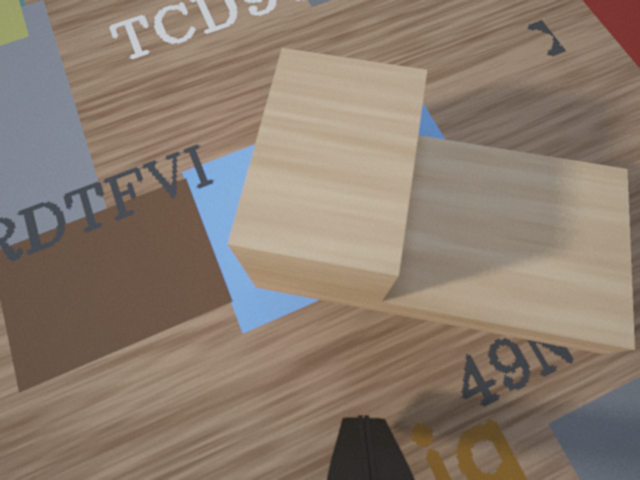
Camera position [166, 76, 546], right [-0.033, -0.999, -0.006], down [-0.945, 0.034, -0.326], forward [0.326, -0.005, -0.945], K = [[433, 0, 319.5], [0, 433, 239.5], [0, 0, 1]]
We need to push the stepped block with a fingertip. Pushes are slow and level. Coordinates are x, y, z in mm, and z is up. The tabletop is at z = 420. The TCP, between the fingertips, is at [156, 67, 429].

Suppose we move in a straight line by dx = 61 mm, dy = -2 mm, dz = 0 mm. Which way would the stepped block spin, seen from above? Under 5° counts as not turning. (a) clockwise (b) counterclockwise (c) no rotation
a

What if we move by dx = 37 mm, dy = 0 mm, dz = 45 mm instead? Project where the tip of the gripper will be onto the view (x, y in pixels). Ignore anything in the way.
[371, 224]
